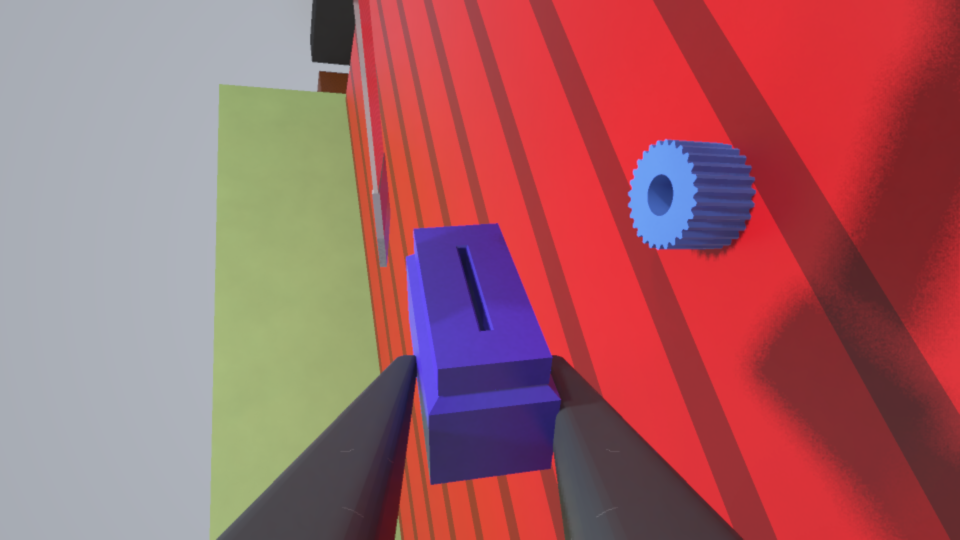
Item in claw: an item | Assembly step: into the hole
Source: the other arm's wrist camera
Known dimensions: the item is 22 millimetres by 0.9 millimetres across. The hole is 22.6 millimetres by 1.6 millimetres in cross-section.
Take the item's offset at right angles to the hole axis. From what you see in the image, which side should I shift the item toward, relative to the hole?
The right
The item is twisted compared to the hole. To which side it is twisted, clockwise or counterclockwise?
Clockwise
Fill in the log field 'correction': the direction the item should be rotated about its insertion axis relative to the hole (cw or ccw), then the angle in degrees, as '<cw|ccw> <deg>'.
ccw 4
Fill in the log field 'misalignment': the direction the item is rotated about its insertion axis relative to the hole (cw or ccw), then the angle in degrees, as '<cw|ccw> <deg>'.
cw 4
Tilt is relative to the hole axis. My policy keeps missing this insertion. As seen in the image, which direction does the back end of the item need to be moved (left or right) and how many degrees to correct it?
Right, 2 degrees
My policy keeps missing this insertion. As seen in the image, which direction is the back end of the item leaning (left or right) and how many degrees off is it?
Left, 2 degrees
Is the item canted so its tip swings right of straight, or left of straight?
Right
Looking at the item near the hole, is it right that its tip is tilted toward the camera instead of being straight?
Yes
